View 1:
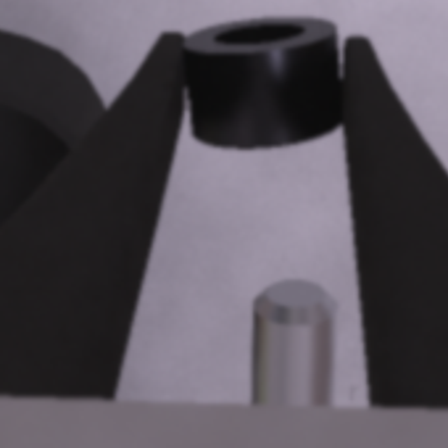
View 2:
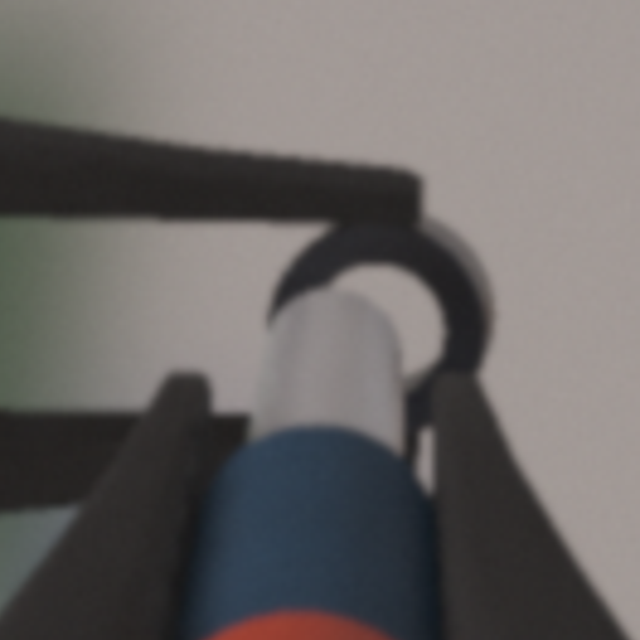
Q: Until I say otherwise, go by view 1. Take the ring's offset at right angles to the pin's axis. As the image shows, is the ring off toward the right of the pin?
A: No
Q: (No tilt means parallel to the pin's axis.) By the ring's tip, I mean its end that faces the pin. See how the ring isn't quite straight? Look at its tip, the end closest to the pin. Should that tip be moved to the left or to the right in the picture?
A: Left
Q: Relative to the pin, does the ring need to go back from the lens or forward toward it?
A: Forward toward the lens, 3.3 mm.
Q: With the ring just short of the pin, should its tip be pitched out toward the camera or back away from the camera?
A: Back away from the camera
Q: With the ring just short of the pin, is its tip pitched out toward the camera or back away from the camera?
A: Out toward the camera
